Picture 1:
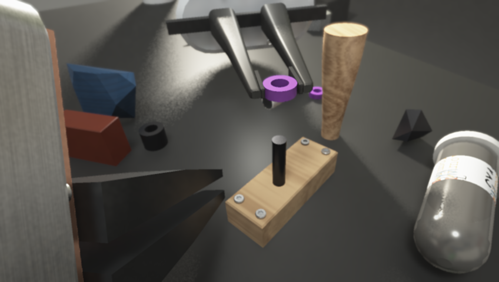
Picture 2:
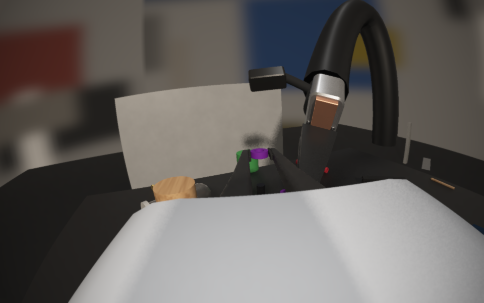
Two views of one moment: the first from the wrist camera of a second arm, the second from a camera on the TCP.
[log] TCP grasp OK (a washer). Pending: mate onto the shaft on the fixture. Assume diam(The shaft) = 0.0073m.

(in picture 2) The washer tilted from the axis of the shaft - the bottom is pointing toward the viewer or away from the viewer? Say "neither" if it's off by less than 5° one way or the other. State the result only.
neither
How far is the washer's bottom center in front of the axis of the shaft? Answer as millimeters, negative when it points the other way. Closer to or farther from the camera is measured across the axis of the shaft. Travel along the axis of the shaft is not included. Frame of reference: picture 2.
0.1
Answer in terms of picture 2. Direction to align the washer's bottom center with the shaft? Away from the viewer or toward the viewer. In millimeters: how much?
0.1 mm away
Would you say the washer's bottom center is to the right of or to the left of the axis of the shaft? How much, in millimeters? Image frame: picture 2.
0.0 mm
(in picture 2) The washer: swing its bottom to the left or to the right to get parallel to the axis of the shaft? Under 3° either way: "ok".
ok
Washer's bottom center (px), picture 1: (279, 93)
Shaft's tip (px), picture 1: (279, 139)
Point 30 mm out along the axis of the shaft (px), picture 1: (279, 86)
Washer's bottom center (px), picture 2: (259, 156)
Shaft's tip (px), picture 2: (260, 184)
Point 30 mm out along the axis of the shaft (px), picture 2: (259, 152)
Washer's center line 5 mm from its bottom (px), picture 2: (259, 151)
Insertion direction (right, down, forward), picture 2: [0.07, 0.96, 0.27]
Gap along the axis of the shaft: 26.0 mm
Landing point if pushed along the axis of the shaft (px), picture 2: (260, 184)
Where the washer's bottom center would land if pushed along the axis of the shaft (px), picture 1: (279, 139)
